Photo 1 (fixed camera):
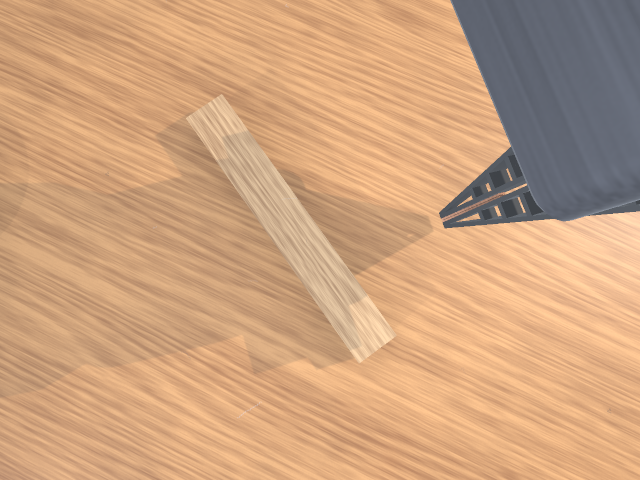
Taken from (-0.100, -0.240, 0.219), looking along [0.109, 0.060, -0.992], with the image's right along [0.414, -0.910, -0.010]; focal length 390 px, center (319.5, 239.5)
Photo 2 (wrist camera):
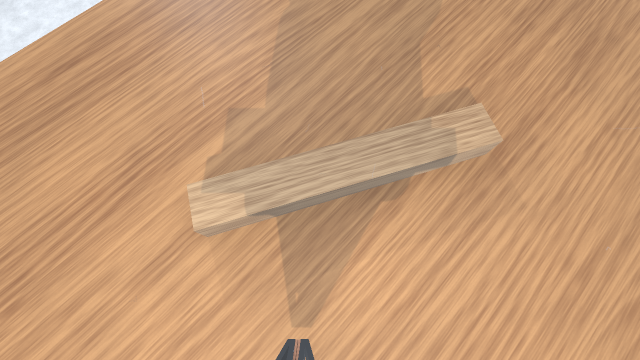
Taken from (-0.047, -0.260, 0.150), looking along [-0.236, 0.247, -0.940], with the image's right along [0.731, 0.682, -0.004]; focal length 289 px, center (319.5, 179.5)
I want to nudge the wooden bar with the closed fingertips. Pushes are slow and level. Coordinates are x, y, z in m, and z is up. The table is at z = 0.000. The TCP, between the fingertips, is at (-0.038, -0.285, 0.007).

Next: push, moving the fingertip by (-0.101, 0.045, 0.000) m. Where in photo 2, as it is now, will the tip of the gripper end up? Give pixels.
(225, 135)

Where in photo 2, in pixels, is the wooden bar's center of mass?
(347, 168)

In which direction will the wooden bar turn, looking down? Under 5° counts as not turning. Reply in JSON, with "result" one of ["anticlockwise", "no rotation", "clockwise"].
{"result": "clockwise"}

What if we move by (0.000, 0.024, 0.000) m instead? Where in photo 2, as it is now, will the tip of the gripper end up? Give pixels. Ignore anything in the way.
(335, 299)
